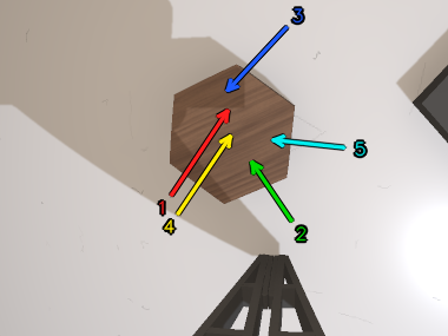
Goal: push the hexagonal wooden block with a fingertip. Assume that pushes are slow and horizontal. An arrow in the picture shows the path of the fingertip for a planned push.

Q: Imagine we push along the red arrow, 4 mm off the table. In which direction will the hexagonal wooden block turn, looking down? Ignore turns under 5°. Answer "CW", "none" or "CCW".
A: CW
